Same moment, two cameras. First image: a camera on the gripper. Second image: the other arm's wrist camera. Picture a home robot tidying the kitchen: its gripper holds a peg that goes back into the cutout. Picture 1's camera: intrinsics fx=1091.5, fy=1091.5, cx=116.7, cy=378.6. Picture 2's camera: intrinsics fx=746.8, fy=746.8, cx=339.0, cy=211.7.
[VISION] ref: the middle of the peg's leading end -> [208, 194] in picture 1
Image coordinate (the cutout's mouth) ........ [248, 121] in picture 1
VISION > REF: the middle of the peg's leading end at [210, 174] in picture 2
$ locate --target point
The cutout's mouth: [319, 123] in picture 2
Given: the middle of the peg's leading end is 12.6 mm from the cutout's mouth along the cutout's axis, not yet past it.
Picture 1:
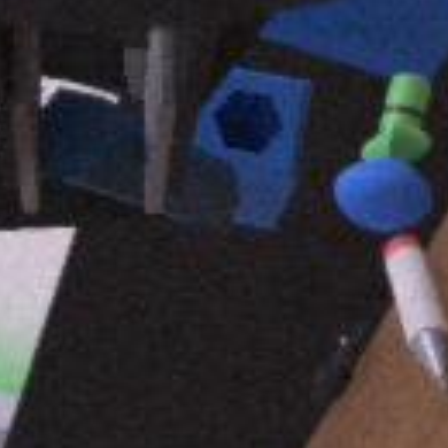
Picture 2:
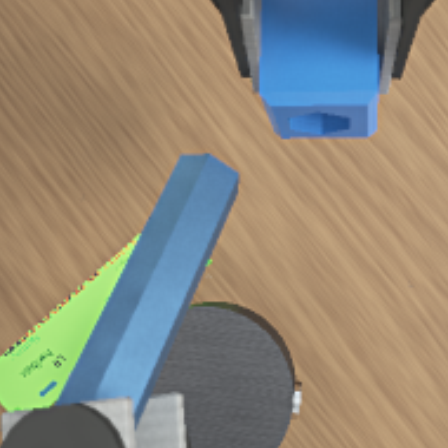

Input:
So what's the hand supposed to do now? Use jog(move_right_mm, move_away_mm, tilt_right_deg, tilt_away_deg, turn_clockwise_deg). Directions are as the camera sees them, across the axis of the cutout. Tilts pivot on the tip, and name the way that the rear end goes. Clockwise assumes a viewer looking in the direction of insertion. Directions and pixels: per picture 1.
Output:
jog(3.0, 22.9, 20, 19, -8)
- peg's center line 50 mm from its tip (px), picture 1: [104, 149]
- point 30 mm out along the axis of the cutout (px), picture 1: [271, 54]
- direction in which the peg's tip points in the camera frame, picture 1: [0.40, -0.02, 0.92]
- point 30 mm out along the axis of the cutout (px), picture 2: [319, 261]
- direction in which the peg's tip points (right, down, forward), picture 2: [0.27, -0.80, 0.54]
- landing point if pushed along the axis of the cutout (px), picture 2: [211, 116]
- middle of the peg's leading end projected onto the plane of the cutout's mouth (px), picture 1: [201, 215]
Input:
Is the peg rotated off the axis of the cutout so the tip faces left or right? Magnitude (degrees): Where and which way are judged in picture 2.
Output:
right, 18°
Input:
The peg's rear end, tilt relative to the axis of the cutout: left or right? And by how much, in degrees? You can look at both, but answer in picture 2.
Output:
left, 18°
